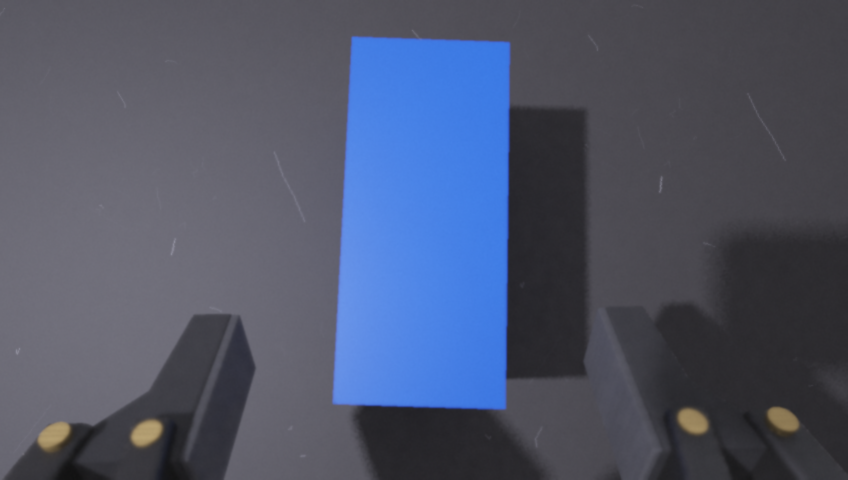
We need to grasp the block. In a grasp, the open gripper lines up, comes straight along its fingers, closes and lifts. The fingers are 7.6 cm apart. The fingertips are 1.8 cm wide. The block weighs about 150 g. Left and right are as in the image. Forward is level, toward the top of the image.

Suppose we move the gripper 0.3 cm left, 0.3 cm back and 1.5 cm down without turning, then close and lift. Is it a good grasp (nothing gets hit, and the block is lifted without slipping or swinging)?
Yes

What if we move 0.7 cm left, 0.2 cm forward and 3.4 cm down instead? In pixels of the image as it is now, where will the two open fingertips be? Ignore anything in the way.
(260, 327) and (526, 322)
